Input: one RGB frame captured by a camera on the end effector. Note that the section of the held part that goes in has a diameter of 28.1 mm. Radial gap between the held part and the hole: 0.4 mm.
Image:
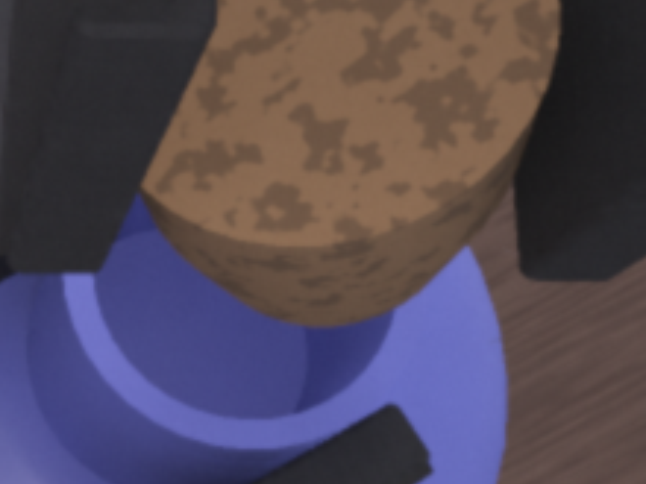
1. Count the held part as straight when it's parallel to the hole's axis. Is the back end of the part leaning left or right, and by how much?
Left, 20°
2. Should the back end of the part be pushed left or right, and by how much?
Right, 20°
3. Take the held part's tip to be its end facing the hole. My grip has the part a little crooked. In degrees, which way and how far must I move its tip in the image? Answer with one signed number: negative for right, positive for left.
20°
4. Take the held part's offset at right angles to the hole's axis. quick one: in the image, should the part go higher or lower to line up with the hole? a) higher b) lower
b
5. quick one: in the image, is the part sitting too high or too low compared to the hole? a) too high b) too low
a
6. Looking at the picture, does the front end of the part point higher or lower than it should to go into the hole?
lower
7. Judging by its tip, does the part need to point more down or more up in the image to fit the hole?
up
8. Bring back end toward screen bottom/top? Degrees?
Toward screen bottom, 3°
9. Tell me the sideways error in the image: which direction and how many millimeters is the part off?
Right, 2.9 mm
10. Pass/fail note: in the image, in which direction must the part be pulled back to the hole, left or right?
Left
